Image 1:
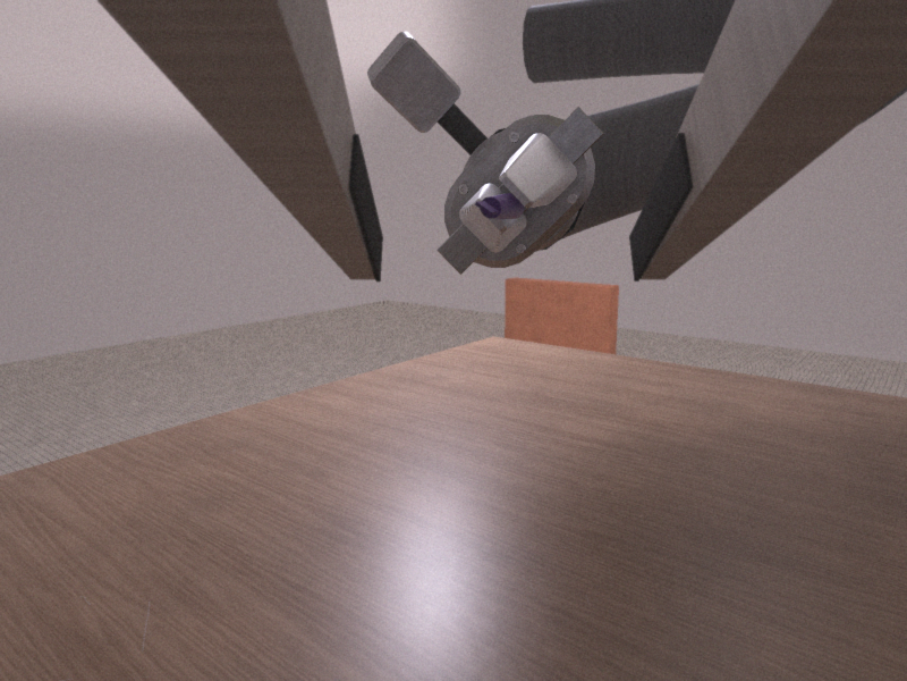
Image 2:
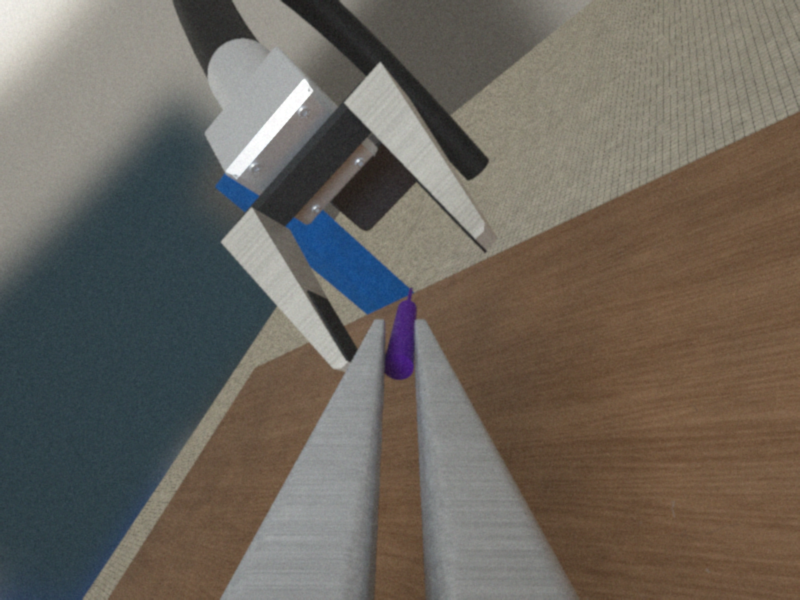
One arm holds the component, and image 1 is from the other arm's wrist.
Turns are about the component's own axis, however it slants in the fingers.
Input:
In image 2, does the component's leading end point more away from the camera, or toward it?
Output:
Away
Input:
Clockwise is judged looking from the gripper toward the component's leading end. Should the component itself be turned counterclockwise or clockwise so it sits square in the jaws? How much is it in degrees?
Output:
Counterclockwise, 11°
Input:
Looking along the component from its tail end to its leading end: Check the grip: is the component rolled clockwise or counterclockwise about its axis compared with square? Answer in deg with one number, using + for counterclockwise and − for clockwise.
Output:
-11
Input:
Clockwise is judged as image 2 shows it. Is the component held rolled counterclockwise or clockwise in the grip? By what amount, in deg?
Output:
Clockwise, 11°
